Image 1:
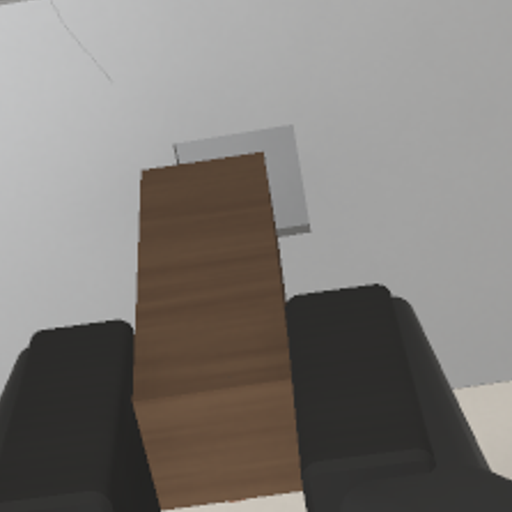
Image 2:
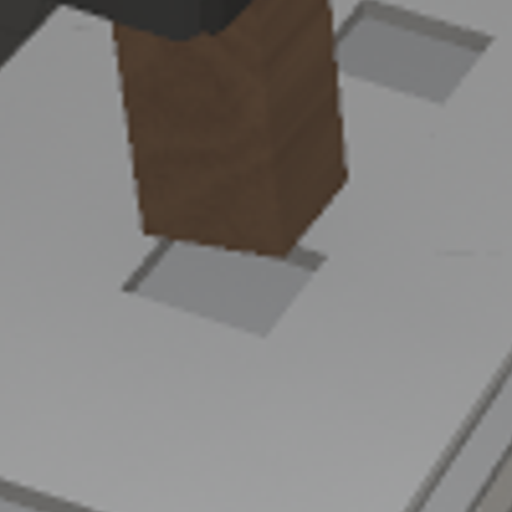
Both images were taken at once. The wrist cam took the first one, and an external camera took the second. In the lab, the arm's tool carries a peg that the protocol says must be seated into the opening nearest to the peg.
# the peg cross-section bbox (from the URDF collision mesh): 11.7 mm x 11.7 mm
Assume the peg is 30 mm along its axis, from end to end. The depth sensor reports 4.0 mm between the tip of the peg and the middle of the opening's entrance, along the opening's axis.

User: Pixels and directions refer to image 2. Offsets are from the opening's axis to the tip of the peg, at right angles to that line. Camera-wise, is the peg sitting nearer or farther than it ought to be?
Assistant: farther

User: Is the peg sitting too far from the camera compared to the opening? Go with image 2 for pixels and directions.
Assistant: Yes

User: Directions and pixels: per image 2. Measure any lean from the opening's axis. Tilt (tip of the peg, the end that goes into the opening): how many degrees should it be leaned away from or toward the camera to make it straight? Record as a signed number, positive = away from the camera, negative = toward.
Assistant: 3.2°

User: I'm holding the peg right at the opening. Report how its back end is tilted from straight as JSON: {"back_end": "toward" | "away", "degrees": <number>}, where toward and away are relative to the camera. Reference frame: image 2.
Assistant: {"back_end": "away", "degrees": 3.2}

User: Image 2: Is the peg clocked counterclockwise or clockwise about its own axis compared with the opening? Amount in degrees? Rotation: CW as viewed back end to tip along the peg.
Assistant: Clockwise, 1.1 degrees

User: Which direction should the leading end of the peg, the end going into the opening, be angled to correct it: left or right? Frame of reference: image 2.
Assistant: left

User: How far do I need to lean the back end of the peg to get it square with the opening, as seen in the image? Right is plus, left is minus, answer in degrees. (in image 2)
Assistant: 9.4°
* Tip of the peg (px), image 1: (211, 210)
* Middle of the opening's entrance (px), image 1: (243, 188)
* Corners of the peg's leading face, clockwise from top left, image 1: (141, 170), (263, 151), (279, 249), (163, 266)
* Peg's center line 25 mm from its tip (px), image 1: (222, 401)
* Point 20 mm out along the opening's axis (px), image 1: (247, 292)
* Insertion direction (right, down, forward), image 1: [0.00, -0.35, 0.94]
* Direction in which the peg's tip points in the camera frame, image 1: [-0.04, -0.50, 0.86]
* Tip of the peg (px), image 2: (246, 207)
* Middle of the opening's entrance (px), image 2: (225, 272)
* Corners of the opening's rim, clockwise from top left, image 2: (186, 209), (328, 255), (265, 337), (119, 289)
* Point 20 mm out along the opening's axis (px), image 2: (239, 38)
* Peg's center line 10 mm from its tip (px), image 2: (231, 87)
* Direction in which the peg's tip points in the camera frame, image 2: [0.05, 0.71, 0.70]
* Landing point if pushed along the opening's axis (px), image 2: (243, 252)
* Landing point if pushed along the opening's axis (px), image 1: (212, 192)

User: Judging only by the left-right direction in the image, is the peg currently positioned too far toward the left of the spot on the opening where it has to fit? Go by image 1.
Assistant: Yes

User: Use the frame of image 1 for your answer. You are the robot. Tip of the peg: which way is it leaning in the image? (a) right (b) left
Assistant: b

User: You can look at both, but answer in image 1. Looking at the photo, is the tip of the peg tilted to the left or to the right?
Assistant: To the left.

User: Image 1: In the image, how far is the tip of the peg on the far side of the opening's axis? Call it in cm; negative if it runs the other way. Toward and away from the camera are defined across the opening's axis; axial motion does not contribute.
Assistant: 0.04

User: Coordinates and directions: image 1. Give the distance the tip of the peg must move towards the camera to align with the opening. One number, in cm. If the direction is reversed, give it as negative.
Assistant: 0.04
